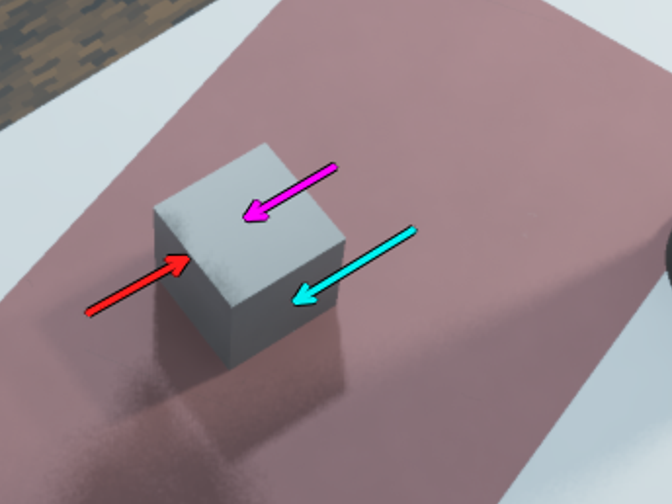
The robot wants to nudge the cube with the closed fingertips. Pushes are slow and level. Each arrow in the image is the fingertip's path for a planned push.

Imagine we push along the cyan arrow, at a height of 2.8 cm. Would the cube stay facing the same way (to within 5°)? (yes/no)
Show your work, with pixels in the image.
The push goes from [412, 230] to [296, 301].
In the image, it goes mostly left.
The center of mass is at [247, 257].
The push's line passes below the center of mass.
Pushing left, below the center of mass, turns it clockwise.
Answer: no
